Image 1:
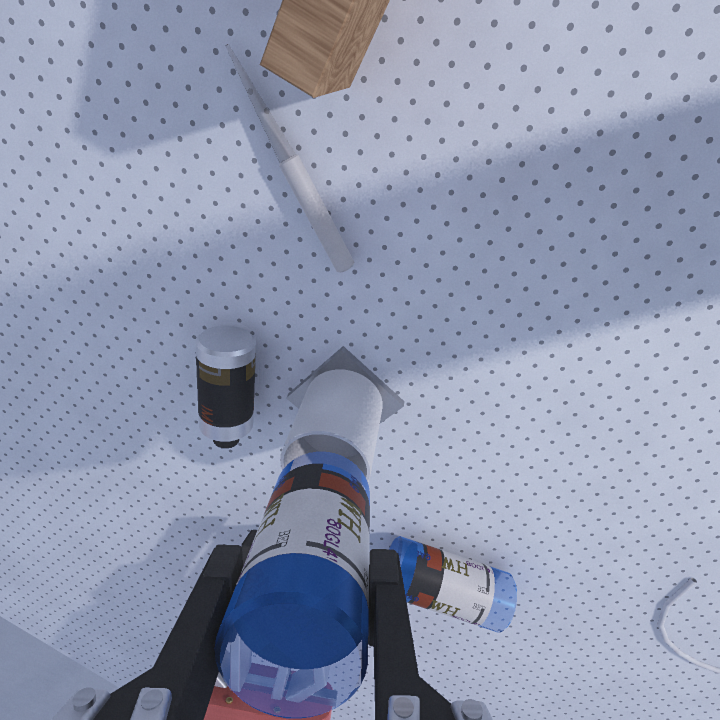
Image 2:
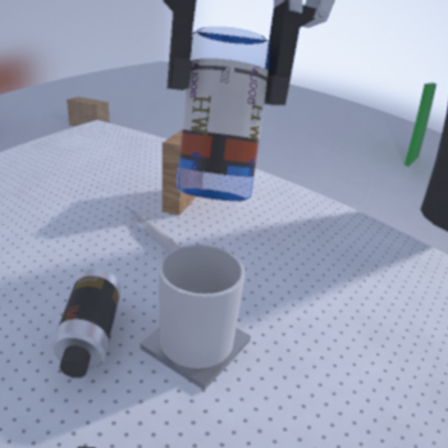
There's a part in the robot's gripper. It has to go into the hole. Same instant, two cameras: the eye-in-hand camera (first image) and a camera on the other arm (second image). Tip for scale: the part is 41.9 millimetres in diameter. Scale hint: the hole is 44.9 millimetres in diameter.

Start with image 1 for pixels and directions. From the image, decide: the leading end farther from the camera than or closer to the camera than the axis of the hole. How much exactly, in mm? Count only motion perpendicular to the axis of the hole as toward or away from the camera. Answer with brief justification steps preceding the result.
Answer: Image 1: leading end at [322, 493], hole at [324, 467]
Image 2: leading end at [213, 194], hole at [201, 268]
Let g be the gap along the axis, d the offset away from image 1's camera, and s the offset to the right in image 1
s ≈ 2.5 mm
In image 1 it looks 10.8 mm out along the axis: 0.71 g + 0.71 d = 10.8
In image 2 it looks 41.5 mm out along the axis: 0.8 g - 0.6 d - 0.04 s = 41.5
Solving: g = 36.2 mm, d = -21.0 mm
Answer: Closer, 21.0 mm

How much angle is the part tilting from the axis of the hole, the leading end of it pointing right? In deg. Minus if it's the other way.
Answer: -2

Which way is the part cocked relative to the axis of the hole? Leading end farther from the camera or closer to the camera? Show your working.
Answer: Leading end at [322, 493]
50 mm back along its center line: [308, 566]
If it were straight, that would be at [294, 595]
The difference has a component of 26.1 px closer to the camera
At about 1.7 px/mm, that's 26.1 / 1.7 = 15.4 mm
Its tail end leans asin(15.4 / 50) = 18° that way, so its leading end points farther from the camera
Answer: Farther

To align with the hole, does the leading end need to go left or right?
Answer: Left
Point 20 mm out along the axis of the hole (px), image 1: [316, 495]
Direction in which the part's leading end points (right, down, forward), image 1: [0.03, -0.25, 0.97]
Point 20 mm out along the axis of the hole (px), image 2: [203, 238]
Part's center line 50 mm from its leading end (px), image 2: [224, 105]
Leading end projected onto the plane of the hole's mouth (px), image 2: [209, 248]
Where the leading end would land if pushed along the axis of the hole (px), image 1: [337, 440]

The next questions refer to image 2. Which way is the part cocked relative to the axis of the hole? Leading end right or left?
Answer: Left

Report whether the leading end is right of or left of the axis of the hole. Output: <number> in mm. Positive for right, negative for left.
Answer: 3.6

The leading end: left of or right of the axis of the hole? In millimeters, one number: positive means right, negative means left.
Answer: 3.6
